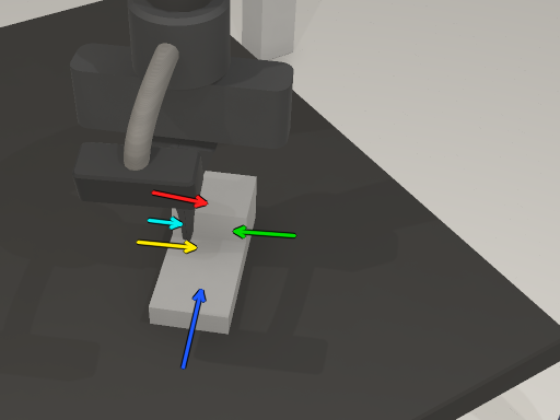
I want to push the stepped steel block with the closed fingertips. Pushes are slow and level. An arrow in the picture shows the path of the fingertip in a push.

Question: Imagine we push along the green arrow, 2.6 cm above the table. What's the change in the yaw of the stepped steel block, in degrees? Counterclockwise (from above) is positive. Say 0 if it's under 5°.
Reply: 0
